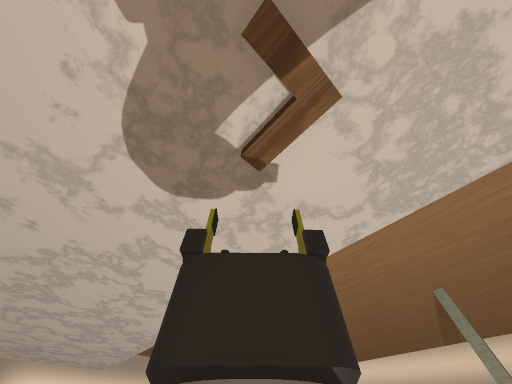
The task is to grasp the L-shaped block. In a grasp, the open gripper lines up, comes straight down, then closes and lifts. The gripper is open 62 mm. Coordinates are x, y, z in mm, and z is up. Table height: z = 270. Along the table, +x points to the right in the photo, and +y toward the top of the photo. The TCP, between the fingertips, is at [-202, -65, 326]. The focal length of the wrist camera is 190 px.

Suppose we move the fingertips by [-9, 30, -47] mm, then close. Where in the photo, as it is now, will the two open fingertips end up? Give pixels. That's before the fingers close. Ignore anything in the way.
[212, 154] and [278, 155]

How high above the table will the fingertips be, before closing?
9 mm

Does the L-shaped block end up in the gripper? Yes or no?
No
